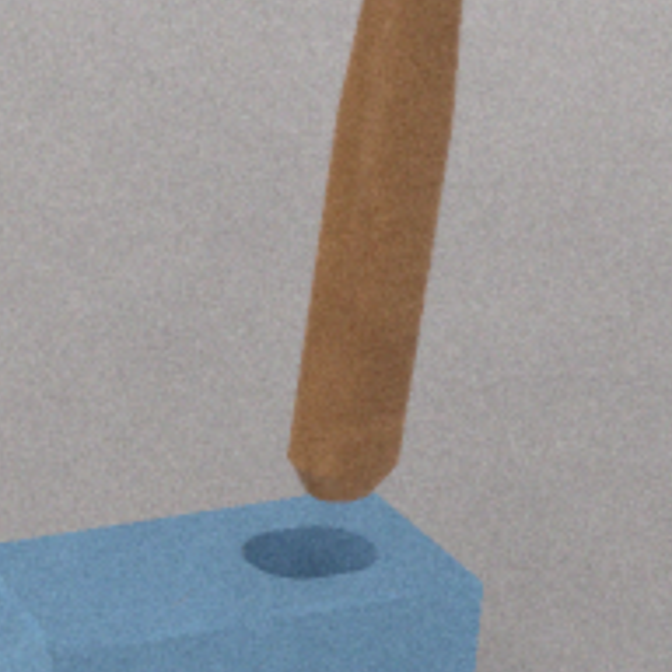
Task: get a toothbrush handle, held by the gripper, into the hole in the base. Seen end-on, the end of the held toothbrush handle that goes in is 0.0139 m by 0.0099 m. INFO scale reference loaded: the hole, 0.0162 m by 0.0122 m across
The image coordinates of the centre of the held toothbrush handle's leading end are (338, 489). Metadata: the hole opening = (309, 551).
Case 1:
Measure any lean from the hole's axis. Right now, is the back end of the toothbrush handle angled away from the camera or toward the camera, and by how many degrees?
Away from the camera, 2 degrees
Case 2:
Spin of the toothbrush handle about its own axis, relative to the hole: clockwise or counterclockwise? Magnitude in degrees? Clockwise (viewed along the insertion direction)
18° counterclockwise
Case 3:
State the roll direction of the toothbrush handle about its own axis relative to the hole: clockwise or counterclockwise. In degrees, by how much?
18° counterclockwise
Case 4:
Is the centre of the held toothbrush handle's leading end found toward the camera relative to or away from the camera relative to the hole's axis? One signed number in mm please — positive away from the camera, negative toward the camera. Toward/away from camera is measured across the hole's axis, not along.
-3.1
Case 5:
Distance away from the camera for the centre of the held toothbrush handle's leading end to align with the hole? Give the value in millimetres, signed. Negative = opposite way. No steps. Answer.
+3.1
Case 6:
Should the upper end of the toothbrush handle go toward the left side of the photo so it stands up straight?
Yes
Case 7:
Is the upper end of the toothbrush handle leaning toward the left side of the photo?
No
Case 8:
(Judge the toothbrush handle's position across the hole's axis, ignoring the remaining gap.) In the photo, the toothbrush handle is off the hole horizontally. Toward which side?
The right side
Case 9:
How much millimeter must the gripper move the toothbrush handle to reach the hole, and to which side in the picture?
2.7 mm to the left
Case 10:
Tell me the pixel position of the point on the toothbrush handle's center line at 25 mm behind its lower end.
(369, 283)
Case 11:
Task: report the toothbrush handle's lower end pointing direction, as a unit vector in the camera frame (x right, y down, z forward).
[-0.10, 0.95, 0.29]
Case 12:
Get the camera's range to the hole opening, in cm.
29.4 cm
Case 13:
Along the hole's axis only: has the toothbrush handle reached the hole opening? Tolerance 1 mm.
No
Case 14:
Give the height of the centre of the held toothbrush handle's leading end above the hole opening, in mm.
9.6
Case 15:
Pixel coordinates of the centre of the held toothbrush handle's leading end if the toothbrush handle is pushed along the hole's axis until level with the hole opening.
(332, 566)
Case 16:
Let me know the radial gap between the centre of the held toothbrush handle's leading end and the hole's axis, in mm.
4.1
